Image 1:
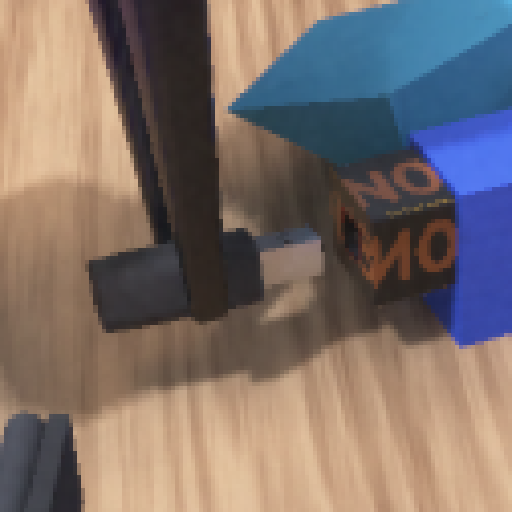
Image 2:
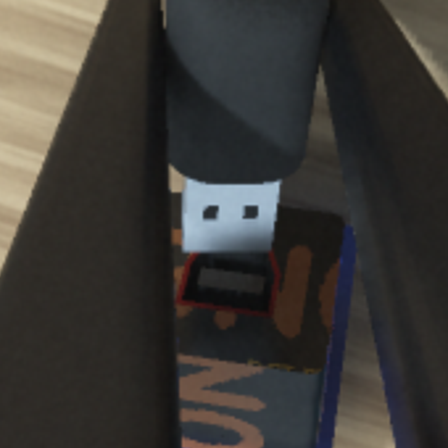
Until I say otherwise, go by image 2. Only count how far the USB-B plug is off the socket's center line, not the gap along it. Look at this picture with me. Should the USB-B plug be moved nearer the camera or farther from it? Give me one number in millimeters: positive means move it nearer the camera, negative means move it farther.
+0.6 mm
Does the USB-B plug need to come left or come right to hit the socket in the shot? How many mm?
Right, 0.7 mm
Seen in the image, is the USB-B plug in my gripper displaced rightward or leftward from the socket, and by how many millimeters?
Leftward, 0.7 mm
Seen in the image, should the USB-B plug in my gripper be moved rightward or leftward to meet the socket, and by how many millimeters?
Rightward, 0.7 mm
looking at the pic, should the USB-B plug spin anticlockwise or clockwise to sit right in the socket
clockwise
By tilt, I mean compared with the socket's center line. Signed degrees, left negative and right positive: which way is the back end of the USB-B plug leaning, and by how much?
+3°
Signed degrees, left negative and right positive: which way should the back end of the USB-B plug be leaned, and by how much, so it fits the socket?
-3°
